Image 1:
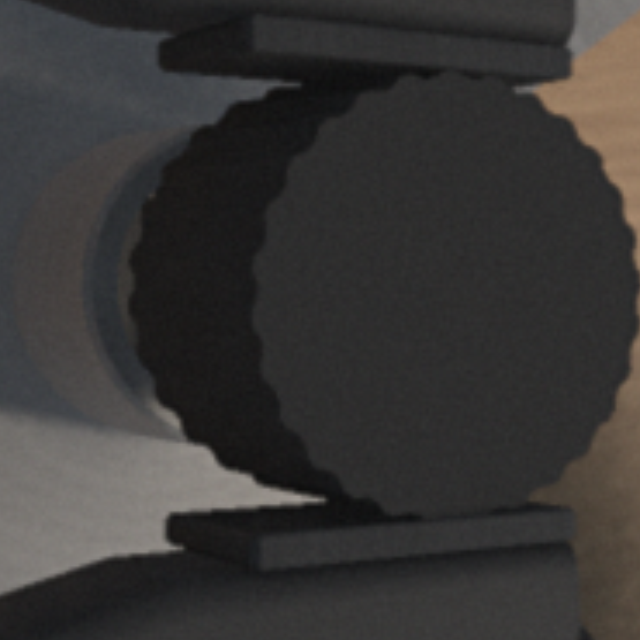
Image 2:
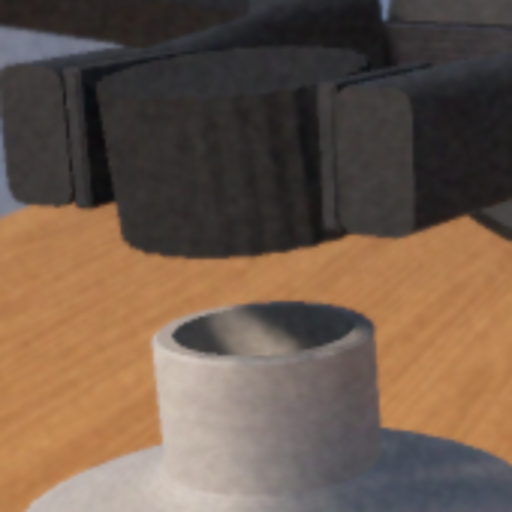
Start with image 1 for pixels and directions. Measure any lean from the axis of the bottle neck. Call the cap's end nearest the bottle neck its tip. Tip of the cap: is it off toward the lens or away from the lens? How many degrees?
Toward the lens, 4°
